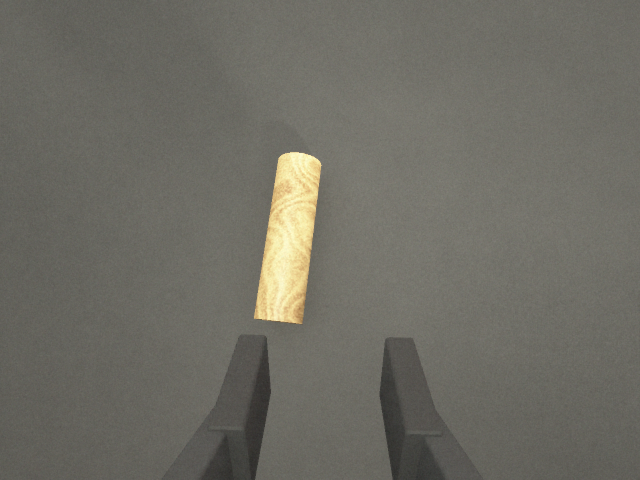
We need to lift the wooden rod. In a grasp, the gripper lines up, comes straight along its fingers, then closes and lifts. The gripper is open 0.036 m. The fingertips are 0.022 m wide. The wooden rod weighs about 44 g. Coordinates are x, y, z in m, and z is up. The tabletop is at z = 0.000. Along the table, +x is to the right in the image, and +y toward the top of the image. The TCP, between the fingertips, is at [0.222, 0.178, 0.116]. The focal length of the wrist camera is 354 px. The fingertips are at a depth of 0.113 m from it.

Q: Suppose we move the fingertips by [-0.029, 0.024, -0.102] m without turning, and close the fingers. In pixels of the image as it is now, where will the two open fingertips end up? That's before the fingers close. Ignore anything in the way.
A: [250, 310] and [308, 311]

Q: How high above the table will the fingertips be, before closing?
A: 0.014 m

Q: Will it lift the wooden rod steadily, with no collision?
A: Yes.

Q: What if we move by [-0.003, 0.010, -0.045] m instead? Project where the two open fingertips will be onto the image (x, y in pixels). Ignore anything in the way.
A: [278, 333] and [358, 334]

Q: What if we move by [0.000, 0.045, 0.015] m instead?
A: [267, 216] and [382, 217]

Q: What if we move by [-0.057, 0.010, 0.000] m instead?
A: [96, 333] and [204, 335]

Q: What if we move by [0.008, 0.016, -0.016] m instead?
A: [300, 317] and [395, 318]
